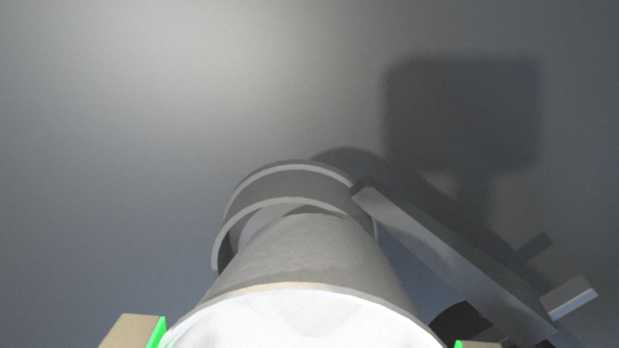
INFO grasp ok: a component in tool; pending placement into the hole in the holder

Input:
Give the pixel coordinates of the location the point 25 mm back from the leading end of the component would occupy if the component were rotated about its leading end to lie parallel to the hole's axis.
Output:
(307, 345)
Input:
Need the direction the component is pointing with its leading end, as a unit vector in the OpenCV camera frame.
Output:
[0.05, -0.43, 0.90]
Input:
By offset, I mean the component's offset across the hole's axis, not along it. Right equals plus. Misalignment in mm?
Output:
5.6 mm
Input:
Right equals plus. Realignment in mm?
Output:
-5.6 mm
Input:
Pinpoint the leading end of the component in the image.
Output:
(312, 279)
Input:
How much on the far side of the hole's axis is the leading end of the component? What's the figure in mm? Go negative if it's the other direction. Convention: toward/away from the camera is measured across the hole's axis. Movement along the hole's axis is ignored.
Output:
-2.6
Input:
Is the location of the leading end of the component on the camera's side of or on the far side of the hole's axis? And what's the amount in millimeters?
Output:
Camera's side, 2.6 mm
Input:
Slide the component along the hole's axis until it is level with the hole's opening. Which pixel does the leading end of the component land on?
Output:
(313, 265)
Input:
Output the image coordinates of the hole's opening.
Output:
(294, 270)
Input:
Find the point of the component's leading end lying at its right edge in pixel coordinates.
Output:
(389, 287)
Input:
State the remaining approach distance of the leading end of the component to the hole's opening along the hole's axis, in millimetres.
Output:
6.8 mm
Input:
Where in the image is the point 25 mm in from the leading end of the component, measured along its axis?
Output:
(307, 345)
